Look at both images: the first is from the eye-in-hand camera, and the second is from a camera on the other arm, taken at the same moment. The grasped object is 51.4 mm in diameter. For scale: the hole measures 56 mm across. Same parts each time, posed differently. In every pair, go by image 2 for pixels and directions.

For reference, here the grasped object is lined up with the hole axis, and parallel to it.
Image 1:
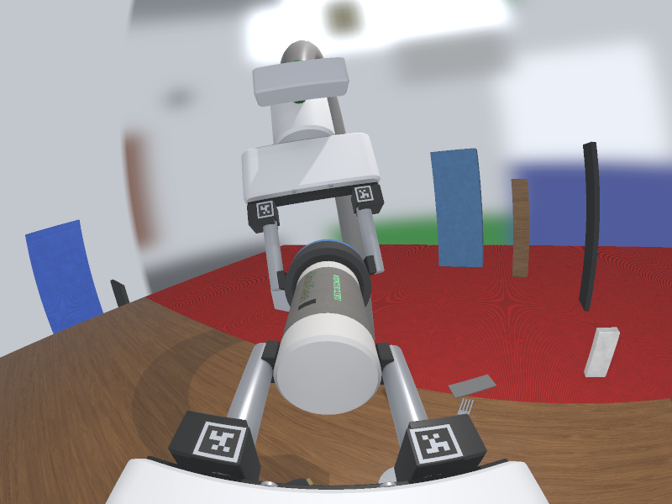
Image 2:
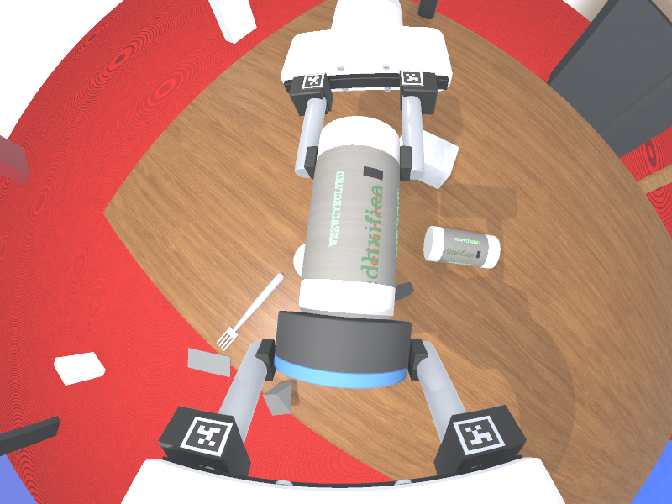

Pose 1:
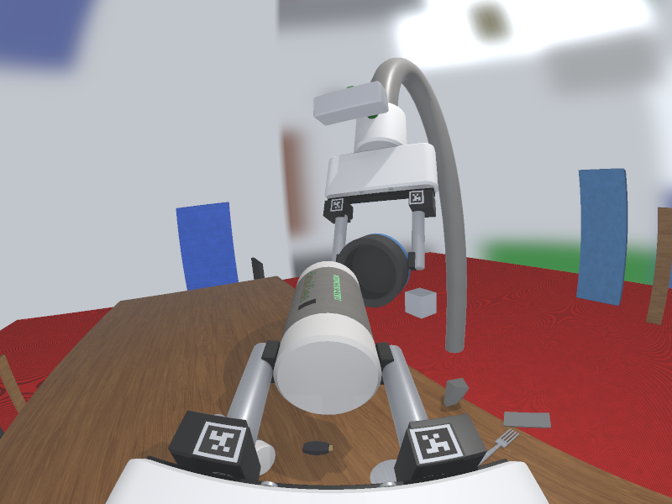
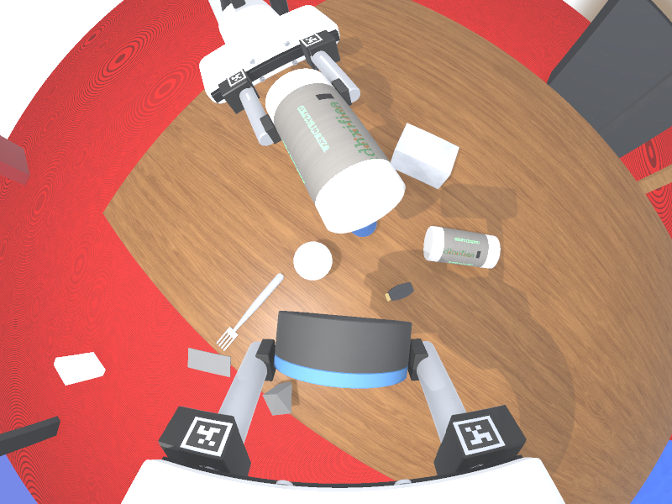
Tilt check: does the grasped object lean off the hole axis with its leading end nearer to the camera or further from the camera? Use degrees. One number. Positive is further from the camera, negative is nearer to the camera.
-4
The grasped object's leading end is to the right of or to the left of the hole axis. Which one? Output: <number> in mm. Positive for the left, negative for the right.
-8.1
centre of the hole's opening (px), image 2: (345, 317)
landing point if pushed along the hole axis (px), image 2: (360, 318)

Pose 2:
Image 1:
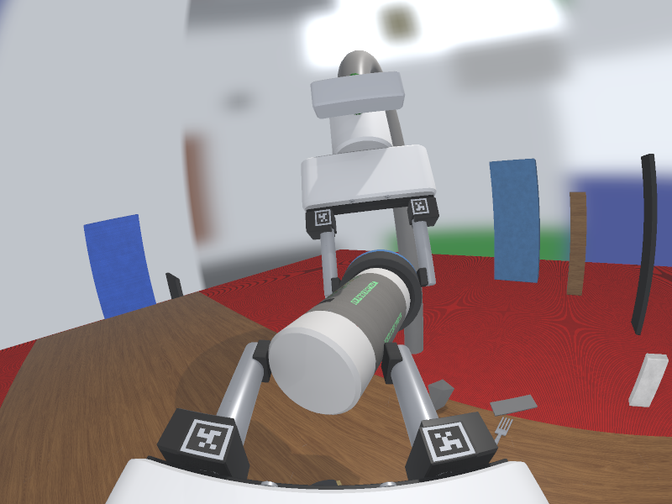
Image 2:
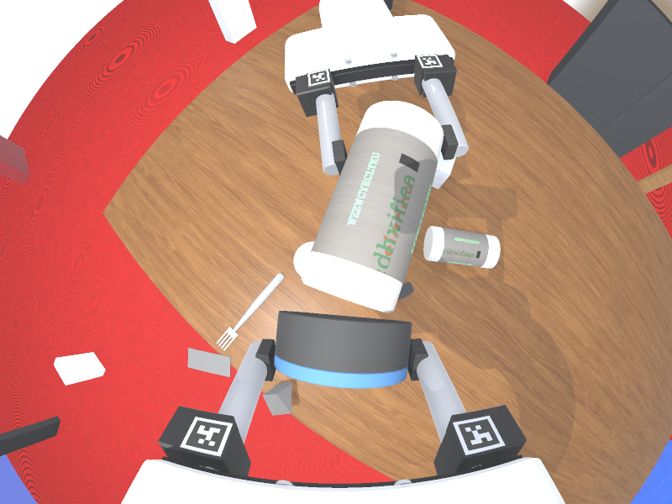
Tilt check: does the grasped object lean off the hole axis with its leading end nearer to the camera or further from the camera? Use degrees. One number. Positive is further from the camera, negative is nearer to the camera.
3
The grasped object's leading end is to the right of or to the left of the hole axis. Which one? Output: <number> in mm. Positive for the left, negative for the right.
0.6
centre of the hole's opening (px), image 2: (345, 317)
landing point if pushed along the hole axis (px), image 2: (344, 317)
